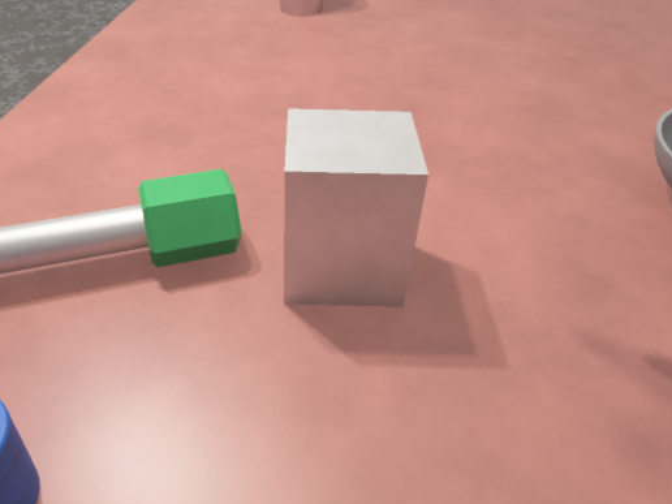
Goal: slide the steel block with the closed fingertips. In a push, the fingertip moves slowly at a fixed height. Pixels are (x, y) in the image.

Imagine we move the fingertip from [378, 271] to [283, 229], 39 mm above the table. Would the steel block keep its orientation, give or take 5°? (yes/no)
no
